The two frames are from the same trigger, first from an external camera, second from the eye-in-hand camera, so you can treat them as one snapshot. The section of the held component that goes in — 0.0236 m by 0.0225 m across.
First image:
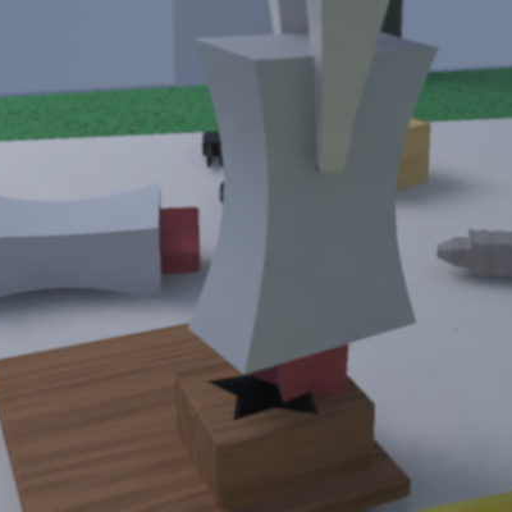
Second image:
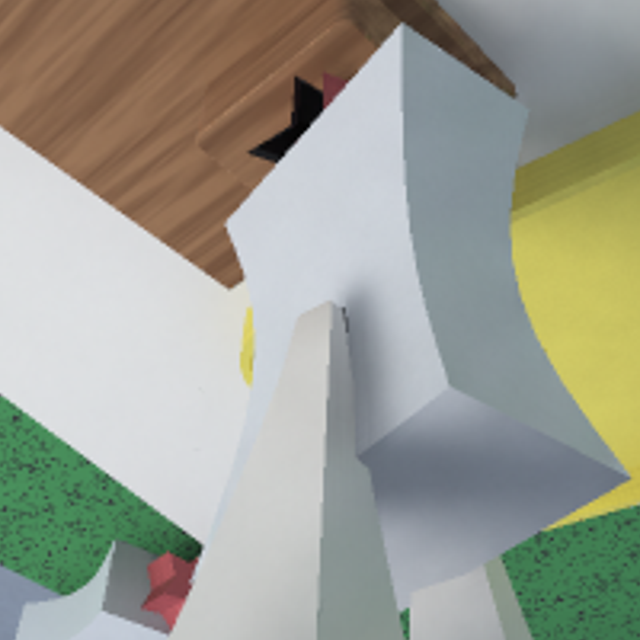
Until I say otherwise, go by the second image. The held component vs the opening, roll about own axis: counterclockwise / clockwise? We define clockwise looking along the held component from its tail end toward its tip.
Counterclockwise
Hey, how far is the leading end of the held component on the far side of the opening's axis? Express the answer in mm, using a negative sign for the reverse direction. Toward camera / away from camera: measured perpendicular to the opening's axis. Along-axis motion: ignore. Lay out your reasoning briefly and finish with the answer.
The second image: tip at (365, 121), opening at (334, 145)
The first image: tip at (302, 377), opening at (273, 387)
Let g be the gap along the axis, d the offset away from the second image's camera, and s the offset to the right in the second image
s ≈ 5.1 mm
In the second image it looks -4.1 mm out along the axis: 0.61 g + 0.79 d - 0.02 s = -4.1
In the first image it looks 2.1 mm out along the axis: 0.87 g - 0.47 d - 0.18 s = 2.1
Solving: g = 0.5 mm, d = -5.5 mm
Answer: -5.5
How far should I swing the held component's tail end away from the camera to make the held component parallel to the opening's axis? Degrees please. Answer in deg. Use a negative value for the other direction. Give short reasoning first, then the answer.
If it were straight, the held component would be seen about 36° from end-on
It's seen about 35° from end-on
Its tail end leans 36 - 35 = 1° toward the camera, so its tip points away from the camera
Answer: +1
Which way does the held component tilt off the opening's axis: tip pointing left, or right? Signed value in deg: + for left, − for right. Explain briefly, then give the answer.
Tip at (365, 121)
50 mm back along its center line: (380, 343)
If it were straight, that would be at (367, 348)
The difference has a component of 12.8 px right
At about 7.63 px/mm, that's 12.8 / 7.63 = 1.7 mm
Its tail end leans asin(1.7 / 50) = 2° that way, so its tip points left
Answer: +2
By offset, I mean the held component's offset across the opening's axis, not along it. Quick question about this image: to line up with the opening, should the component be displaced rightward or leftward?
It should be displaced leftward.
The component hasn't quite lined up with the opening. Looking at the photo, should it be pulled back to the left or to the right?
It should be pulled back to the left.
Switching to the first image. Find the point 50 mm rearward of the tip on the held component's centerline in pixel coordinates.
(312, 170)
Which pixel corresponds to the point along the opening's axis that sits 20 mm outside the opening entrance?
(273, 306)
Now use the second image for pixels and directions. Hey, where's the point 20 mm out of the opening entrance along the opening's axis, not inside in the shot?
(332, 223)
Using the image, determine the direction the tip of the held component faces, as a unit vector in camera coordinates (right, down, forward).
[0.02, -0.71, 0.71]
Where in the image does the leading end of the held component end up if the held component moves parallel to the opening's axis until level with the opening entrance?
(365, 119)
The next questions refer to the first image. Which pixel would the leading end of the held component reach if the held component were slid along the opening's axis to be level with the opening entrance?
(302, 379)
